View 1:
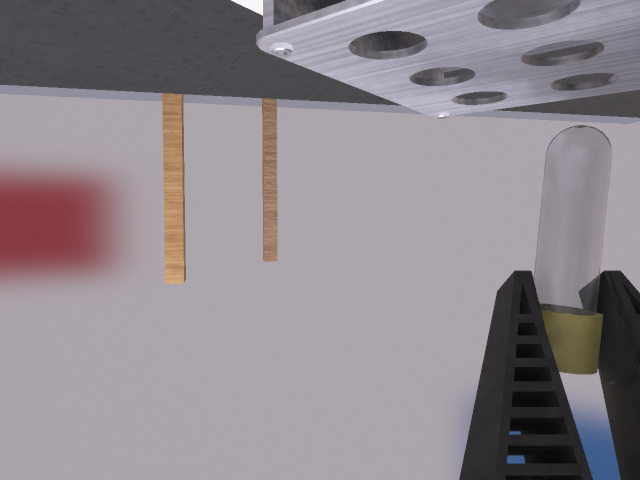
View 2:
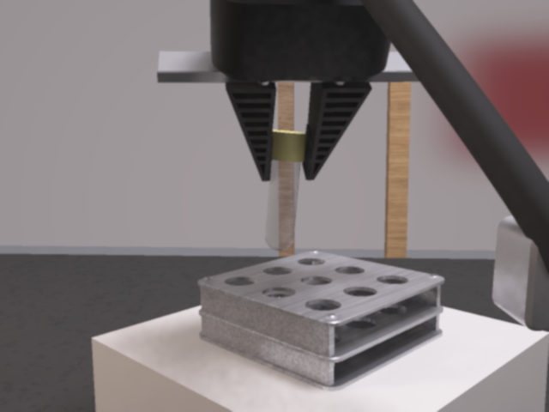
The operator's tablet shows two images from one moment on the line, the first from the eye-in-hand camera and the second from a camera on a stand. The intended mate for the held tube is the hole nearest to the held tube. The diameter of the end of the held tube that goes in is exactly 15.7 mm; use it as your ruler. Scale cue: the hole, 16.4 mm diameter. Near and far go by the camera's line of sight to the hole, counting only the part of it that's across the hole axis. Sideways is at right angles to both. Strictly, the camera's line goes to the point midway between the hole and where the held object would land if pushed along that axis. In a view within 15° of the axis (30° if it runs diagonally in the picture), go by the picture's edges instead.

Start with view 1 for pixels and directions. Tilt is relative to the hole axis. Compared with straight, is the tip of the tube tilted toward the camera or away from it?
The tip is tilted 4° away from the camera.
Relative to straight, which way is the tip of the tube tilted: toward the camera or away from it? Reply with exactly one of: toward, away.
away
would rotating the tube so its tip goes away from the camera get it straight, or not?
no
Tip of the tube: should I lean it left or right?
Left.
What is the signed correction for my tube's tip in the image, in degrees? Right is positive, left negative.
-4°
